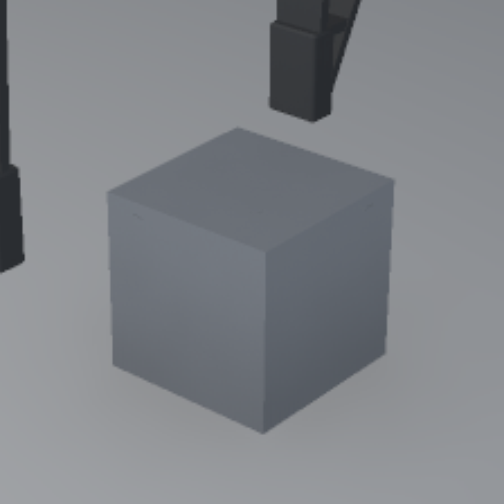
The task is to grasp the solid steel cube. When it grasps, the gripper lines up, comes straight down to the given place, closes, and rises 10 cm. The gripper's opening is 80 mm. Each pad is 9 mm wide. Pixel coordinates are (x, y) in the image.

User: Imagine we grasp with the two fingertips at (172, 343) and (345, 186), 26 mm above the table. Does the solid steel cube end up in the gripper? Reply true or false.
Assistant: true
